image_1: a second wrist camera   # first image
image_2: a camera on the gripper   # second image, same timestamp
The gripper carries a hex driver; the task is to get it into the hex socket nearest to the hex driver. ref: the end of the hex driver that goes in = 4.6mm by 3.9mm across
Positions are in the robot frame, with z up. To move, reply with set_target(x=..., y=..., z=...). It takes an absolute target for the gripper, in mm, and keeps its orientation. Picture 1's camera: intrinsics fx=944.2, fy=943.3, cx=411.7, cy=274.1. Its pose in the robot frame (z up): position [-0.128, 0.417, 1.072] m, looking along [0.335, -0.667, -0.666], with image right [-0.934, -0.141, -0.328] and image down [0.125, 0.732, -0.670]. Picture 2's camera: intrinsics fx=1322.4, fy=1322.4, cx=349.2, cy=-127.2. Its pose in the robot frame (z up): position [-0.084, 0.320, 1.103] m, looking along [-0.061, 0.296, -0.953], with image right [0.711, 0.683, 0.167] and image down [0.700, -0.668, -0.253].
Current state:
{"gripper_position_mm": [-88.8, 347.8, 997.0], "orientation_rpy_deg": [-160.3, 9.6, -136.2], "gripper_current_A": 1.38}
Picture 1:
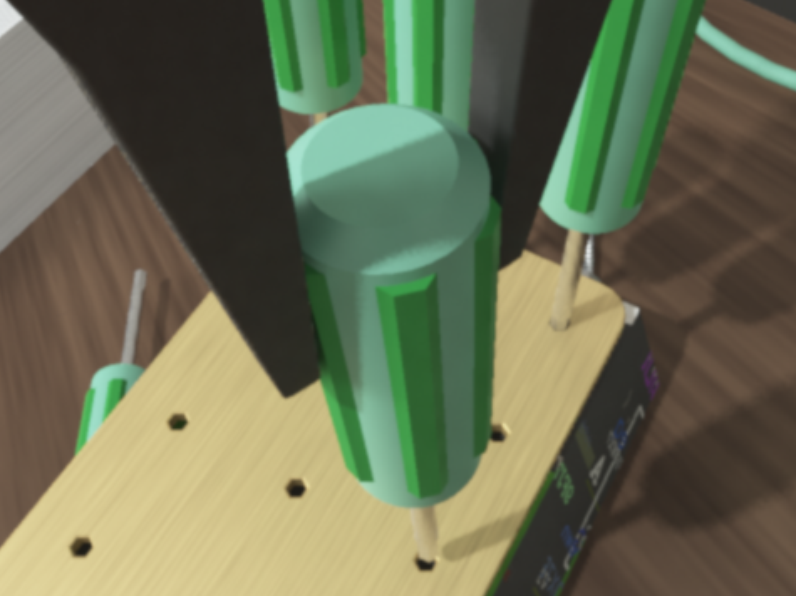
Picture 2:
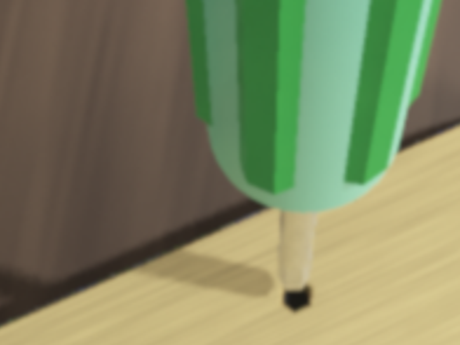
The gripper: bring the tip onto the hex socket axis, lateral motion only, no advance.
set_target(x=-88.3, y=347.6, z=997.2)
